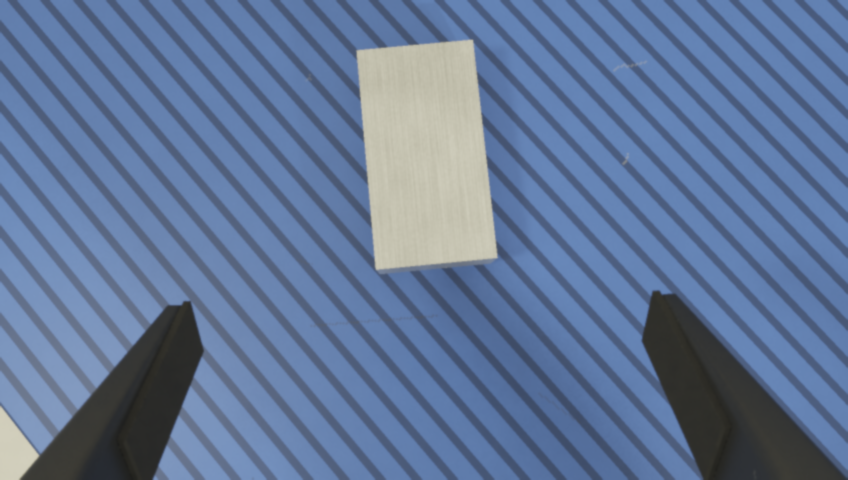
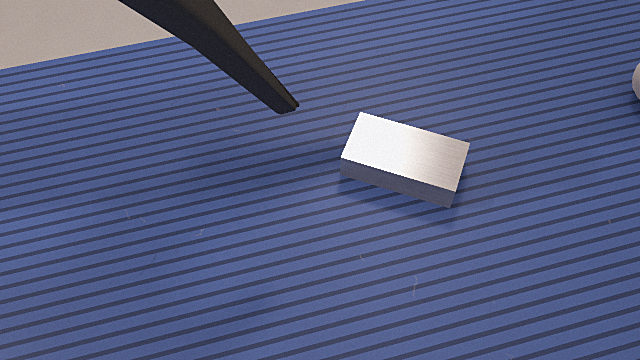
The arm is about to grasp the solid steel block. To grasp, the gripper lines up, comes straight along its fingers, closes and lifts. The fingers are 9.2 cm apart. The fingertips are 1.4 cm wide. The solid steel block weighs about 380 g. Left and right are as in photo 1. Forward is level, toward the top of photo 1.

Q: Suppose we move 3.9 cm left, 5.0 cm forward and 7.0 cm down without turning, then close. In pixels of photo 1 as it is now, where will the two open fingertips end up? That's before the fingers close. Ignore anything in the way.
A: (160, 167) and (445, 161)

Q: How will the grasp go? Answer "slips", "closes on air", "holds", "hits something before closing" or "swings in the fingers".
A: hits something before closing

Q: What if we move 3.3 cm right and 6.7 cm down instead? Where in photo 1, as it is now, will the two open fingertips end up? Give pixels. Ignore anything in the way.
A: (381, 324) and (679, 318)

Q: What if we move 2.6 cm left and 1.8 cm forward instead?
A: (77, 239) and (518, 230)
